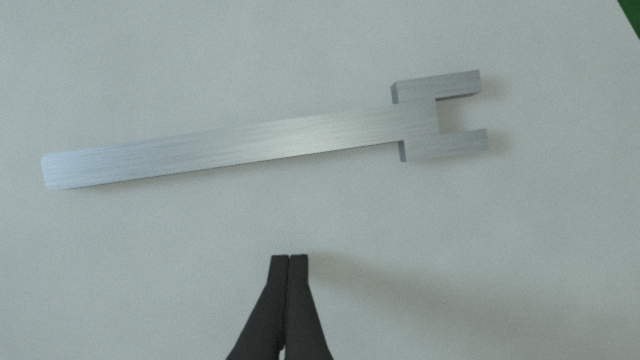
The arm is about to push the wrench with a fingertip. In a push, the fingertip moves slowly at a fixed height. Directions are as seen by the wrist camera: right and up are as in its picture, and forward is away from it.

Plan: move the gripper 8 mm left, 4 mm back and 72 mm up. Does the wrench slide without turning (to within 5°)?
No
